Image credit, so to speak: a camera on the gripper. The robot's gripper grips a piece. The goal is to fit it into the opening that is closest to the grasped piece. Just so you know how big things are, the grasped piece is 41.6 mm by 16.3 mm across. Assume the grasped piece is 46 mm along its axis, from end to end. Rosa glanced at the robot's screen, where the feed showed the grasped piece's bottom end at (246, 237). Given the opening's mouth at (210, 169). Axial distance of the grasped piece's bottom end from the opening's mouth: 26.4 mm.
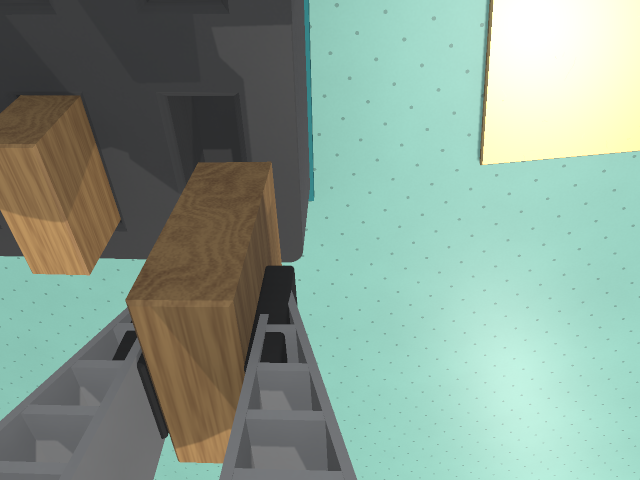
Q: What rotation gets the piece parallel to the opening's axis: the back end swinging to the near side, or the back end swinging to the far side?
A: Far side
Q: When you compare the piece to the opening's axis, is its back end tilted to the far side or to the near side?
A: Near side
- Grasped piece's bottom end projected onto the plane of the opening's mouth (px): (260, 176)
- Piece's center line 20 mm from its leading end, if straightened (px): (231, 299)
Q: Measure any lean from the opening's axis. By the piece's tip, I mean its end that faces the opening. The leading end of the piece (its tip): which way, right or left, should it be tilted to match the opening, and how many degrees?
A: Left, 2°
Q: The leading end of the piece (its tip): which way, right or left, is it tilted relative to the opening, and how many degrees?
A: Right, 2°
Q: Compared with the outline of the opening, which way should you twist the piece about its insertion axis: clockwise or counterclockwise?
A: Twist it clockwise.
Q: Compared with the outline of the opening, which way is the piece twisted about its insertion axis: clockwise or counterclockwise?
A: It's twisted counterclockwise.
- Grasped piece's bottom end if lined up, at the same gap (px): (187, 229)
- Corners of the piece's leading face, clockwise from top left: (202, 163), (269, 163), (283, 300), (227, 299)
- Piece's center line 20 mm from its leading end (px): (230, 292)
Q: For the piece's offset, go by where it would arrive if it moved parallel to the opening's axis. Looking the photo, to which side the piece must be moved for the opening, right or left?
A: Left
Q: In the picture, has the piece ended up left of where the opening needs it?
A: No
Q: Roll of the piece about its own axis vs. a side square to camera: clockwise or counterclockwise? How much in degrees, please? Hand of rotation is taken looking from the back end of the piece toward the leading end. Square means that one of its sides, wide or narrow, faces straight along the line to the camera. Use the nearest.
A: 20° counterclockwise
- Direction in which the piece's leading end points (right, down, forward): [0.06, -0.56, 0.83]
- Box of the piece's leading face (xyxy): [202, 163, 283, 300]
